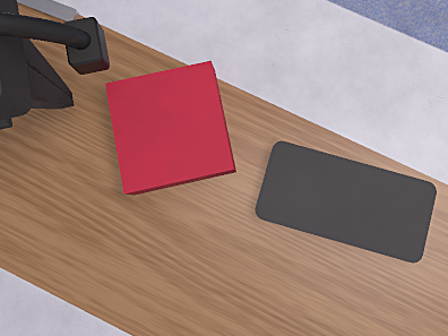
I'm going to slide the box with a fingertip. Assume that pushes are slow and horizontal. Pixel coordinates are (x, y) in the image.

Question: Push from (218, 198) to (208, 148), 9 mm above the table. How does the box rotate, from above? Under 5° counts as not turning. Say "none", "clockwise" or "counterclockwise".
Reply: counterclockwise
